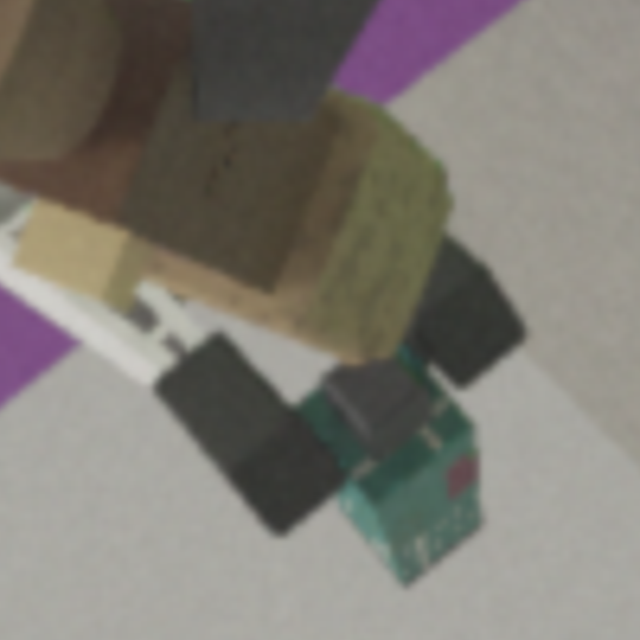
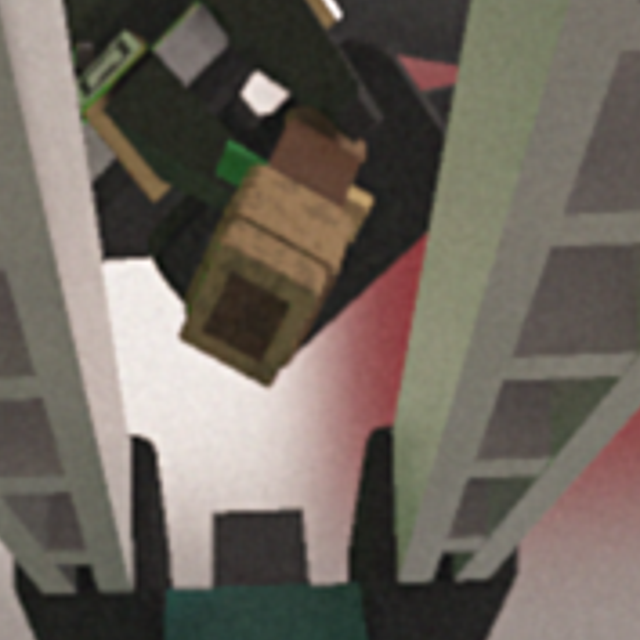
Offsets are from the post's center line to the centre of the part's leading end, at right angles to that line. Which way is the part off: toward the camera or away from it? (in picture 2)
Away from the camera, 2 mm.
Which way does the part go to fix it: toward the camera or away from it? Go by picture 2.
Toward the camera, 2 mm.
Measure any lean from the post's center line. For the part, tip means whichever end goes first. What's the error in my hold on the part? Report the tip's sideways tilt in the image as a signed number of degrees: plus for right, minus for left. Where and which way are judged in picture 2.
-10°
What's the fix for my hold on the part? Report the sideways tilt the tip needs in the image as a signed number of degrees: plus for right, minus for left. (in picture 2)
10°
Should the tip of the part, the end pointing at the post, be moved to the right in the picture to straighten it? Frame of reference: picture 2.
Yes
